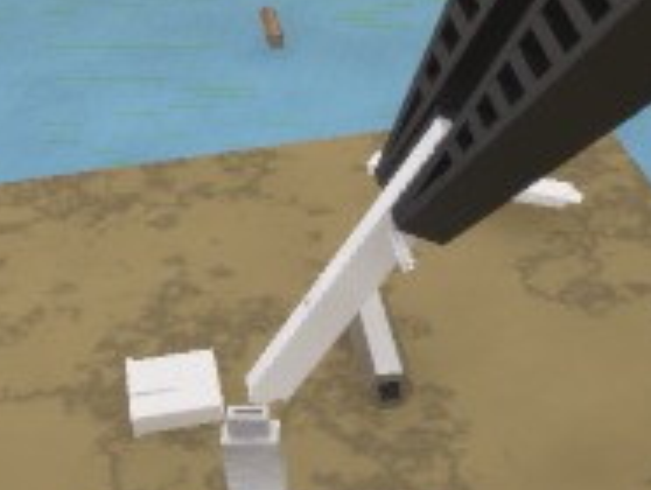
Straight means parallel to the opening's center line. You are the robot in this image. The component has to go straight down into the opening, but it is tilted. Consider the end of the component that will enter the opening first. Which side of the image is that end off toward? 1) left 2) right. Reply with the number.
1
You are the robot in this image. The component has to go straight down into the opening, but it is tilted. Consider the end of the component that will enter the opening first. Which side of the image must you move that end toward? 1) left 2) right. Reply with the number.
2
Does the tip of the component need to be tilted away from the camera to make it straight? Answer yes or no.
no
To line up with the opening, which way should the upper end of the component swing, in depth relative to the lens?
Away from the lens
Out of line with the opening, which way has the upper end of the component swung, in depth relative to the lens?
Toward the lens
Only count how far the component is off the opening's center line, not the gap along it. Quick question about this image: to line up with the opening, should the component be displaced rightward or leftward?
It should be displaced leftward.
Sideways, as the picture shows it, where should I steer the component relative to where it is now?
Further left
